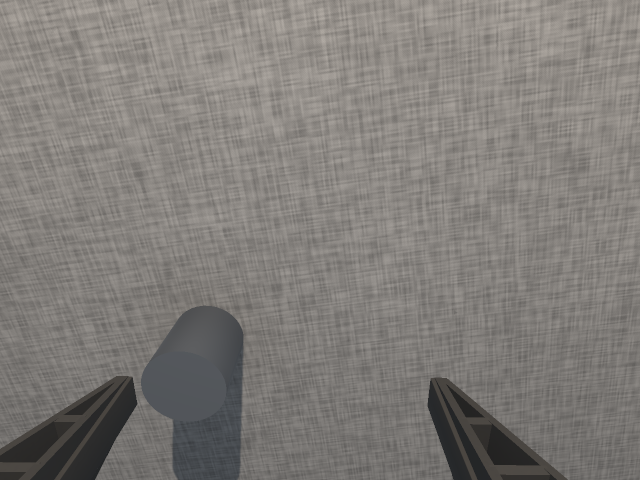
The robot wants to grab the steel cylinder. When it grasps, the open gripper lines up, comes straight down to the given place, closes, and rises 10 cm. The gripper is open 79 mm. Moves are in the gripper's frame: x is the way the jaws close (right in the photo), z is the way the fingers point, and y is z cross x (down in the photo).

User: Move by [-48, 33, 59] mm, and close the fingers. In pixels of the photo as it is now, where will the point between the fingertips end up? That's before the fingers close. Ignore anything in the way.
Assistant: [188, 360]

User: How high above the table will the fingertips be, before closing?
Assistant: 24 mm

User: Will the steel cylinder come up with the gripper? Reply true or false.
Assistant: true
